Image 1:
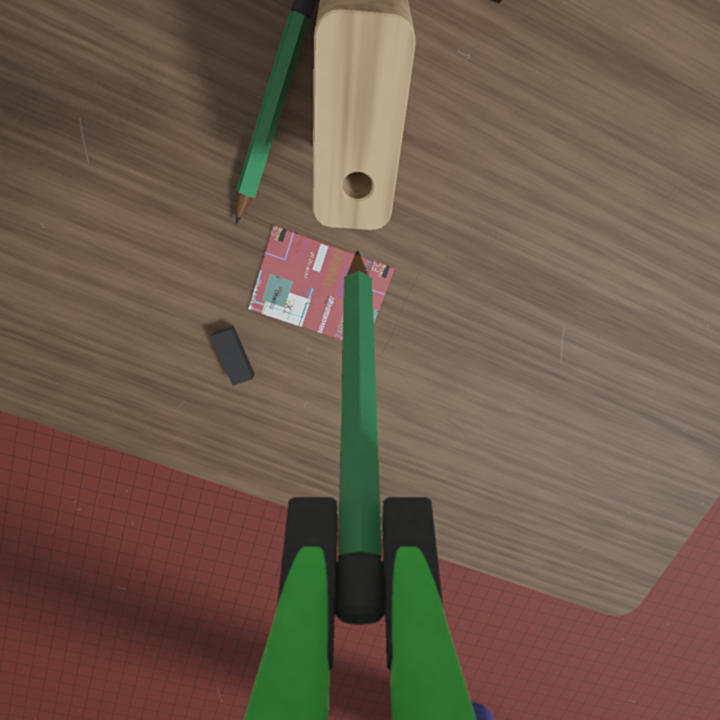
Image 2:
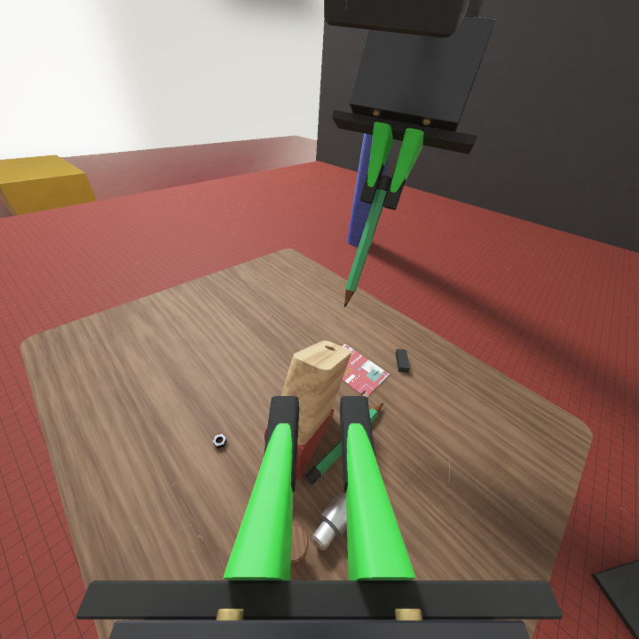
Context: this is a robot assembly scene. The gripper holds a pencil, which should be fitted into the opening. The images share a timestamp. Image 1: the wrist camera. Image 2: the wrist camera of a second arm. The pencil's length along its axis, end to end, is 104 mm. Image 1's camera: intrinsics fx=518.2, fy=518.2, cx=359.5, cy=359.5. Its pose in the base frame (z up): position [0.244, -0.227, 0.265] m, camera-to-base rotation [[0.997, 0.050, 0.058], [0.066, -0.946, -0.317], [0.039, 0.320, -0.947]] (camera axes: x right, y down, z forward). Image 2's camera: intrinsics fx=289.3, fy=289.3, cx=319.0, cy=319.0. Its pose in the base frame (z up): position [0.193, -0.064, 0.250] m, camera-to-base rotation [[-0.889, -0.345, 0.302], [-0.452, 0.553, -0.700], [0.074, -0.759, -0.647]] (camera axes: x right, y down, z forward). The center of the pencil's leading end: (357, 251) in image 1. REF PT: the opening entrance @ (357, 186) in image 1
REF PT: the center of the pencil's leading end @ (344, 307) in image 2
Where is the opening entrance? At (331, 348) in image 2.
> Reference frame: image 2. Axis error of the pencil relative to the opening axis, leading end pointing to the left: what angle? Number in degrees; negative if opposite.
-0.4

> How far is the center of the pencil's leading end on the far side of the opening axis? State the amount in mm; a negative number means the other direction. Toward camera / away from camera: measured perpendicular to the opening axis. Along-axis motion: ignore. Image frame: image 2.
0

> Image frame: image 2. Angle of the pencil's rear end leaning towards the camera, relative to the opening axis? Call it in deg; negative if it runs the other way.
-0.2
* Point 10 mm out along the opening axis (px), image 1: (357, 202)
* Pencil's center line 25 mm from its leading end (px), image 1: (357, 308)
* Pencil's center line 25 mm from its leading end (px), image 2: (354, 277)
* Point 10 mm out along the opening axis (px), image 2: (335, 337)
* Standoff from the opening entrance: 37 mm
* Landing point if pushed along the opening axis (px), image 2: (331, 348)
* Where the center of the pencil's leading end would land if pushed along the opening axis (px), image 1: (357, 186)
